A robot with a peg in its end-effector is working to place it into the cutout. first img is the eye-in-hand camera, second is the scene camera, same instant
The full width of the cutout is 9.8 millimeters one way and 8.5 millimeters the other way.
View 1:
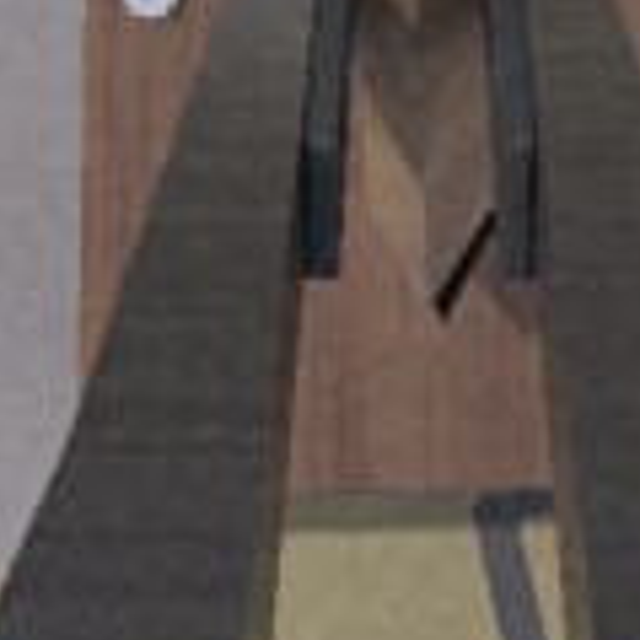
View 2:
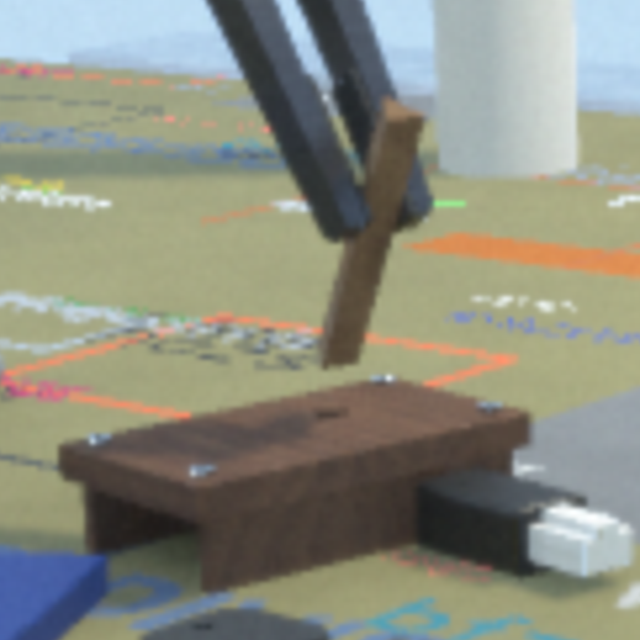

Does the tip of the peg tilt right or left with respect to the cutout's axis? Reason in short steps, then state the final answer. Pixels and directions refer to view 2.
Tip at (332, 359)
50 mm back along its center line: (394, 129)
If it were straight, that would be at (322, 92)
The difference has a component of 69.4 px right
At about 5.47 px/mm, that's 69.4 / 5.47 = 12.7 mm
Its upper end leans asin(12.7 / 50) = 15° that way, so its tip points left
Answer: left
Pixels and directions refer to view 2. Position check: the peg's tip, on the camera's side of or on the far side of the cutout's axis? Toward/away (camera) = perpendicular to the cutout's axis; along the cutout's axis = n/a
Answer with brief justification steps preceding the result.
Tip at (332, 359), cutout at (329, 413)
Gap along the axis ≈ 10.4 mm
Pushed straight in, it lands at (334, 412)
Its miss has a component of 0.8 px away from the camera
Scale that way ≈ 1.22 px/mm
Offset = 0.8 / 1.22 = 0.7 mm
Answer: far side
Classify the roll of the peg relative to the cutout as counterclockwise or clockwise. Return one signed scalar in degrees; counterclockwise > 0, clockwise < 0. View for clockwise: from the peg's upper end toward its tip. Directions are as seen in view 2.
-2
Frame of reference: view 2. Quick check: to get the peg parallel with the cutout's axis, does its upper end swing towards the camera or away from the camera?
away
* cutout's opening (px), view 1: (442, 249)
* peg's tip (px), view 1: (427, 243)
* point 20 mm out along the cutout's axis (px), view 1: (443, 236)
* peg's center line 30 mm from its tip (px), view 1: (420, 20)
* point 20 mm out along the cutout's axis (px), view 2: (326, 310)
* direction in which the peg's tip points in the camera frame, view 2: [-0.24, 0.74, 0.62]
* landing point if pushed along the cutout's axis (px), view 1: (428, 249)
